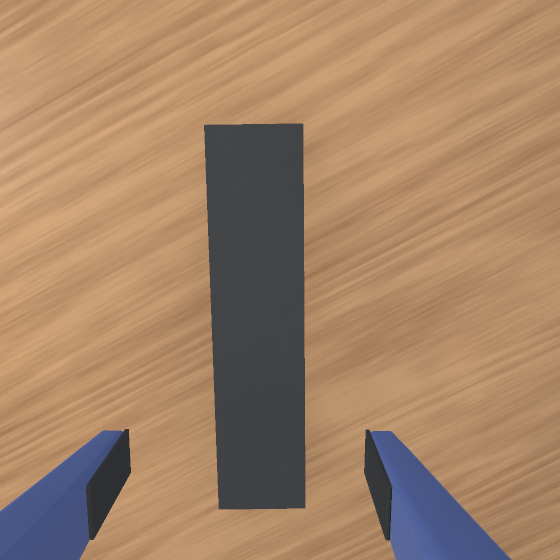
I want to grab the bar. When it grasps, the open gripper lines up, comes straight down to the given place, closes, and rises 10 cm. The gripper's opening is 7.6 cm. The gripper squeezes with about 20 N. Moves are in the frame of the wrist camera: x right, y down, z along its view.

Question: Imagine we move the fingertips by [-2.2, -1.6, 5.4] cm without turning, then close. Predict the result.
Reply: A finger hits the bar on the way in.

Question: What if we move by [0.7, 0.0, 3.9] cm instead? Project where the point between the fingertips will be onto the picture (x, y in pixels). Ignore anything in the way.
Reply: [270, 415]

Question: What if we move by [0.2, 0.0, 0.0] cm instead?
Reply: [253, 450]

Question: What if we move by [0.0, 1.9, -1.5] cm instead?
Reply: [243, 535]

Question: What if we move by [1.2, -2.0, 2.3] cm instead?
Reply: [284, 373]
